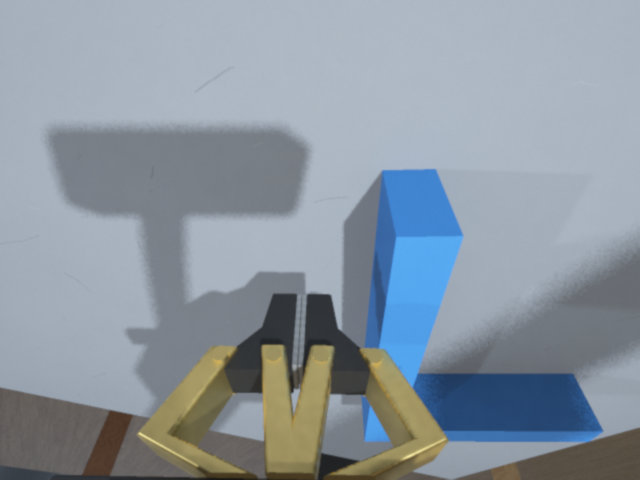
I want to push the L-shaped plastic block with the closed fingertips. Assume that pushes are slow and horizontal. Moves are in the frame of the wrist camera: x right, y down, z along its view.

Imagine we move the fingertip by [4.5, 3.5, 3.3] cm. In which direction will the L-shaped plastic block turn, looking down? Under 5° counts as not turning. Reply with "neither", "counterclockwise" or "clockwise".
clockwise
